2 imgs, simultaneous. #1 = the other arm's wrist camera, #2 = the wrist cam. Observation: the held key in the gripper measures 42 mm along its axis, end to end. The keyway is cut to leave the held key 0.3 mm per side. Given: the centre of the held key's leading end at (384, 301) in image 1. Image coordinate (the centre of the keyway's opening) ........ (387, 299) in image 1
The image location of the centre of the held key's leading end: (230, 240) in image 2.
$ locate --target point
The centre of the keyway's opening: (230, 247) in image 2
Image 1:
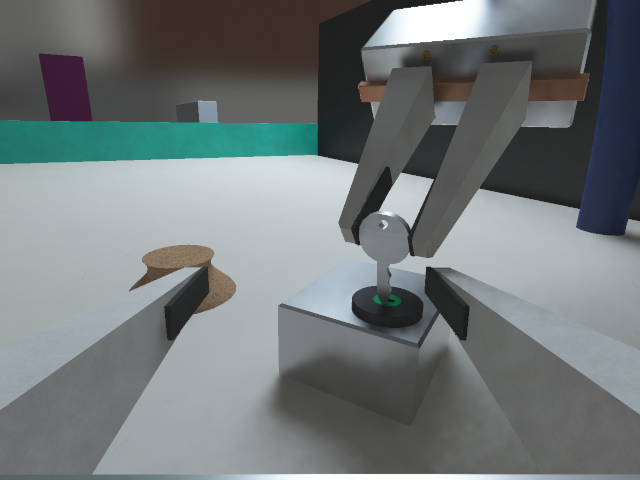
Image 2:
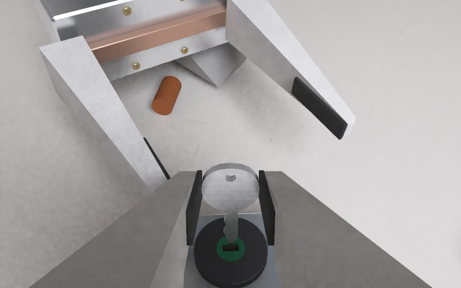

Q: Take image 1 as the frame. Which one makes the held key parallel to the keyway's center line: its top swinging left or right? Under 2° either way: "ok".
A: right
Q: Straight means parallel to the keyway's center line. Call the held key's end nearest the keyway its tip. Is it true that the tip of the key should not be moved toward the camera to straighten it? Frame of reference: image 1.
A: No
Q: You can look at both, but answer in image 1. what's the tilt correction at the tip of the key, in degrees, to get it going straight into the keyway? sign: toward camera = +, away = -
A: +9°
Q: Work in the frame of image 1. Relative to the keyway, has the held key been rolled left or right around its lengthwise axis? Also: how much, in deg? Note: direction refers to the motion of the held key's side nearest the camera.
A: 2° left
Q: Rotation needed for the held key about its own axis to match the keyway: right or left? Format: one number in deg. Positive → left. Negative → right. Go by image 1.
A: -2
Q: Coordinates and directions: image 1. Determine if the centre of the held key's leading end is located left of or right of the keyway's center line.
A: left
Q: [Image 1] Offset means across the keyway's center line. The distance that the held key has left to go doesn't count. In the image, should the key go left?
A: No
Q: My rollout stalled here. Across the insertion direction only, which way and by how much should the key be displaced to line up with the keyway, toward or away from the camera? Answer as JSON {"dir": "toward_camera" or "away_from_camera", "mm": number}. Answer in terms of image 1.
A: {"dir": "away_from_camera", "mm": 3.0}
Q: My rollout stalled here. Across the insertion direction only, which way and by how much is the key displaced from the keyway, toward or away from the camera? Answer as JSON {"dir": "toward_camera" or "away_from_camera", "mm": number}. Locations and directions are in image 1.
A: {"dir": "toward_camera", "mm": 3.0}
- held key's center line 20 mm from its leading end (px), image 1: (384, 262)
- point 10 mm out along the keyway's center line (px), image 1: (388, 279)
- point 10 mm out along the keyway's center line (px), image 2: (230, 235)
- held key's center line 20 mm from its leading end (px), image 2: (230, 208)
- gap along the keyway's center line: 0.3 mm
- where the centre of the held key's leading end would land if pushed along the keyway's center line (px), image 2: (230, 241)
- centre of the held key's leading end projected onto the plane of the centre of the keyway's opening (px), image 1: (384, 302)
